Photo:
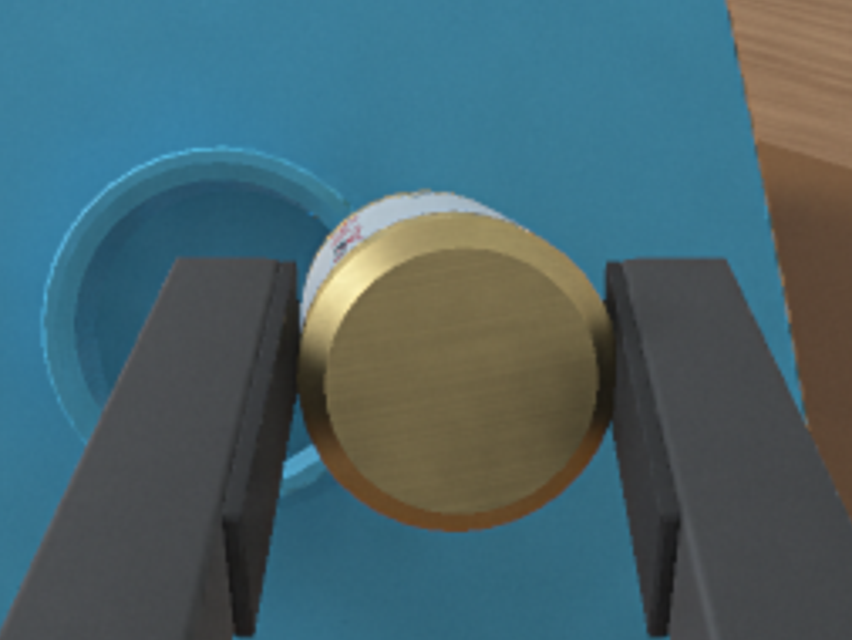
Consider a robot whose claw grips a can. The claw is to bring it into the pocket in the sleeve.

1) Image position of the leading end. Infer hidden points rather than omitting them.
(423, 309)

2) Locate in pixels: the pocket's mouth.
(216, 326)

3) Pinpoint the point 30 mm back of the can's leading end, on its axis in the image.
(452, 364)

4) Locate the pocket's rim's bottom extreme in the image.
(214, 476)

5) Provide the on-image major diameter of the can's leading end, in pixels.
200 px

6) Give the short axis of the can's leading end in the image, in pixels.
195 px

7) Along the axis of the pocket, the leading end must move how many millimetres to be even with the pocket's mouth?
Can't tell exactly when looking along the axis: roughly 2 to 18 mm. A side view would settle it.

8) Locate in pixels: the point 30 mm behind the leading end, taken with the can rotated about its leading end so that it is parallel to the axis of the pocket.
(416, 295)

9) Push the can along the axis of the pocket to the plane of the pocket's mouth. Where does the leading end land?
(425, 313)

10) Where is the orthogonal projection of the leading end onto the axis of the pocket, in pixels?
(195, 323)

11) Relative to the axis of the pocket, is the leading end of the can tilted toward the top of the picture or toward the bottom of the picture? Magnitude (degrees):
up, 10.2 deg

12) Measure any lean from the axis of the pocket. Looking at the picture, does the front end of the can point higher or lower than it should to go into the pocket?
higher

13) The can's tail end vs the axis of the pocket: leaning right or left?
right

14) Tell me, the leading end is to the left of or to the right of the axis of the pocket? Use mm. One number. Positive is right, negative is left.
+22.4

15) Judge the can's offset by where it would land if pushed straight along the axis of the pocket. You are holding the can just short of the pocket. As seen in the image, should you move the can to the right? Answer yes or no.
No
